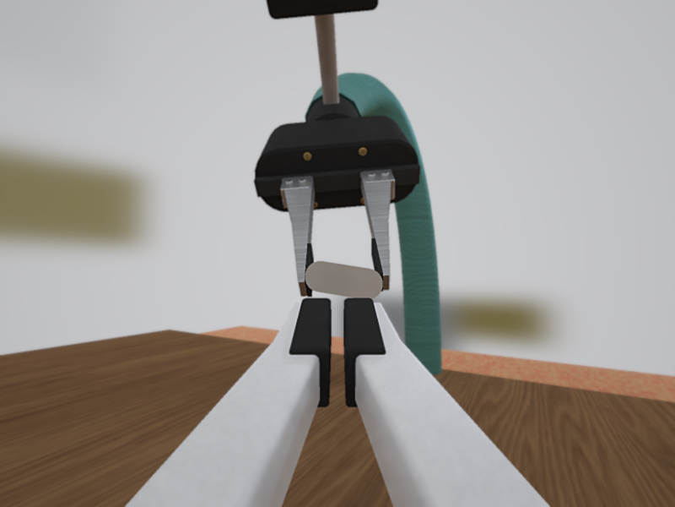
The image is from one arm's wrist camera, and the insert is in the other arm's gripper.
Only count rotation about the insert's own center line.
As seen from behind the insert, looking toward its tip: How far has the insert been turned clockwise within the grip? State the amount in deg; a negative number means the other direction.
-13
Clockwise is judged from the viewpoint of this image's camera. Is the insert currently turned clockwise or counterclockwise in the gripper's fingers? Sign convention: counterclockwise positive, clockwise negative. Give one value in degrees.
-13
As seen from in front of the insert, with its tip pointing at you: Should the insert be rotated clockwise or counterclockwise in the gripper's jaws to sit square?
Counterclockwise
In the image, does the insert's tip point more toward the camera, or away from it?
Toward
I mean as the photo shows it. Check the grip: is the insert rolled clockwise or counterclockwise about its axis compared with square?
Clockwise
